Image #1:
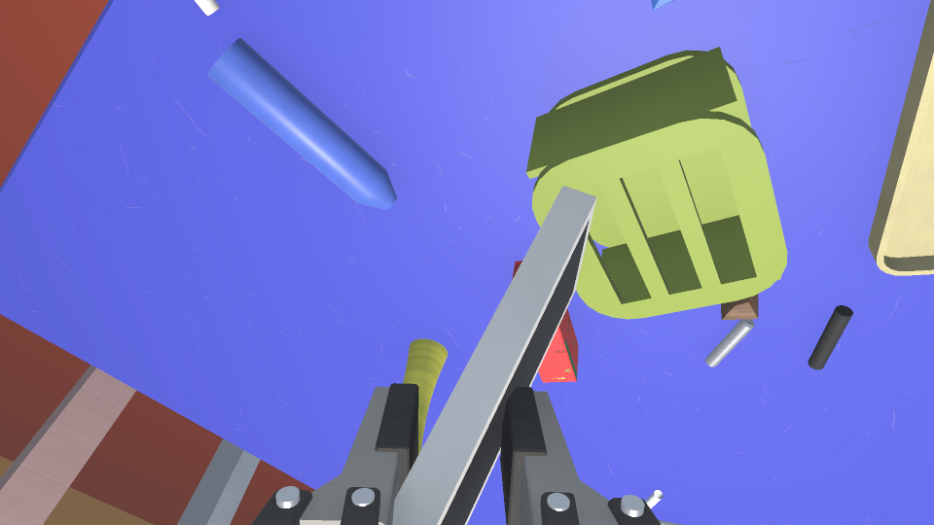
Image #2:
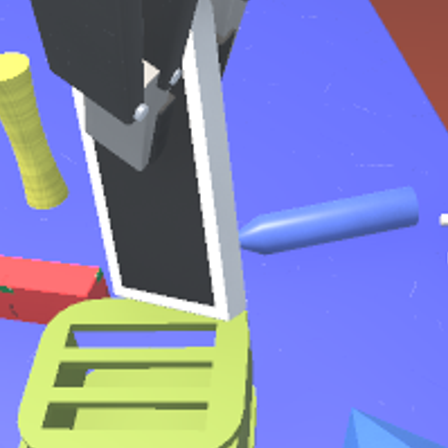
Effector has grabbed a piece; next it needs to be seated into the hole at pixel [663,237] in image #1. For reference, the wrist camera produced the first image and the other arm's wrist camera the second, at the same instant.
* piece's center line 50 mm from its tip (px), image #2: [156, 172]
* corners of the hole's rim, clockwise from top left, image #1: [619, 178], [656, 166], [702, 288], [669, 294]
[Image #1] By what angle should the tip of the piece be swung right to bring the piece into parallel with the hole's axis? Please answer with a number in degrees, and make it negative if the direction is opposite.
-19
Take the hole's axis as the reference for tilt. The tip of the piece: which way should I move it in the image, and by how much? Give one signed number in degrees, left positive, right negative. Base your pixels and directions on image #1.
19°
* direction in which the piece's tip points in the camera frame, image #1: [0.46, -0.77, 0.45]
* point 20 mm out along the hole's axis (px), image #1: [667, 278]
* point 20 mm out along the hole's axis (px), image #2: [121, 338]
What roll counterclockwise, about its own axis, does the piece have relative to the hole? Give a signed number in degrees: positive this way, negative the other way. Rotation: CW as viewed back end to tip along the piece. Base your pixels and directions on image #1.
-30
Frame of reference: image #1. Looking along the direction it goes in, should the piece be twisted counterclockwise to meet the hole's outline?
Yes.
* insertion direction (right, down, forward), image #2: [0.11, 0.64, 0.76]
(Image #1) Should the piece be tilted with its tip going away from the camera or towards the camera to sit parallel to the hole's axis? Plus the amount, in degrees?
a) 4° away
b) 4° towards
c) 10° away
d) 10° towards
c
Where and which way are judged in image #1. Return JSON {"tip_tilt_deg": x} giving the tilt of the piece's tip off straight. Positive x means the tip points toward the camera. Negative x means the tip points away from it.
{"tip_tilt_deg": 10}
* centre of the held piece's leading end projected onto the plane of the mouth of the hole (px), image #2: [180, 316]
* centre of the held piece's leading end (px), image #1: [570, 242]
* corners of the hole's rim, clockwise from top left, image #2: [60, 361], [213, 360], [210, 386], [53, 386]
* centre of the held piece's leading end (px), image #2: [177, 302]
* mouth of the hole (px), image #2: [132, 373]
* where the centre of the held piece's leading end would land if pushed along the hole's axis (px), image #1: [571, 228]
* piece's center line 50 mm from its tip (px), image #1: [509, 366]
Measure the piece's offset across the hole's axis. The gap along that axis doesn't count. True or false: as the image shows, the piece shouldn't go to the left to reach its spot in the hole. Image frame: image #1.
True
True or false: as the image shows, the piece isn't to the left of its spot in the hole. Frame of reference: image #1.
False
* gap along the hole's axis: 7.8 mm
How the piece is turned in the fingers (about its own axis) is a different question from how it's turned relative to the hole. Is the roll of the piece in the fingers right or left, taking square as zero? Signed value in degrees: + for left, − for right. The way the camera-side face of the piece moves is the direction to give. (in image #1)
5
